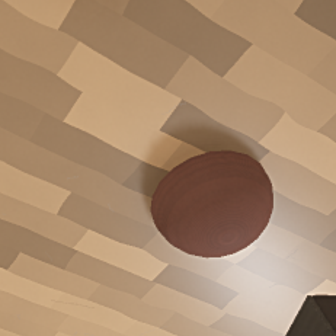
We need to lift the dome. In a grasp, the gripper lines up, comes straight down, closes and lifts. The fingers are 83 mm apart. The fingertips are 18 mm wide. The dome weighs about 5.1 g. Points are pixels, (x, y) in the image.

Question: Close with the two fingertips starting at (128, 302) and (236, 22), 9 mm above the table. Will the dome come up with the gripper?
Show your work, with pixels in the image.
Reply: Way in: clear.
The fingers overlap it by 5 mm from their tips.
They meet a corner or a slope.
That's too steep for friction to hold.
Answer: No
